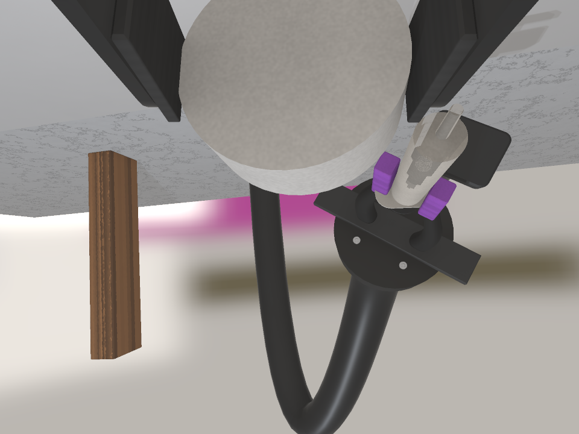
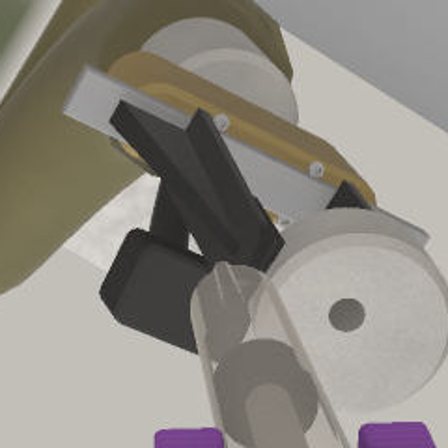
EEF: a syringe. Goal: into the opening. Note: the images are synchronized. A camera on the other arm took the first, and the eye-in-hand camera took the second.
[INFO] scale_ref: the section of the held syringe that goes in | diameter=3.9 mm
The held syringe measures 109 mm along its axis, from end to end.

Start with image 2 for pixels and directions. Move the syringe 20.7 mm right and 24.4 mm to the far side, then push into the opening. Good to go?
Not yet. Tilt the syringe's back end 3.6 degrees left and 2.2 degrees to the far side, pivoting on its leading end. Then make that move, and guide it straight in.
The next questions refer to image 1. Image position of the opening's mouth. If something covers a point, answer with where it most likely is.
(320, 95)
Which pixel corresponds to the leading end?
(456, 109)
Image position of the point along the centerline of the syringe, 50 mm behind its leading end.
(422, 165)
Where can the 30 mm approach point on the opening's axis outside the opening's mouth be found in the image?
(331, 148)
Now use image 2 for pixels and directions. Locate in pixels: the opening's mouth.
(347, 315)
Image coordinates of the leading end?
(222, 269)
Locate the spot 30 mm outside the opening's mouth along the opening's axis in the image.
(379, 389)
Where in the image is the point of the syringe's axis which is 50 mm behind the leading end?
(264, 393)
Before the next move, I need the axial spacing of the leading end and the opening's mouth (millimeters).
14.8 mm
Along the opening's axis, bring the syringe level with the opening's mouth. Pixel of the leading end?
(217, 240)
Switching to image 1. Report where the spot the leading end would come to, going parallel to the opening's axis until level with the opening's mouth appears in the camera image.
(473, 75)
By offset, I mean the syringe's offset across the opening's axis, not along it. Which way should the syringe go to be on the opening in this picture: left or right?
left
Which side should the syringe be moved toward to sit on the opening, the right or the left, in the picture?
left
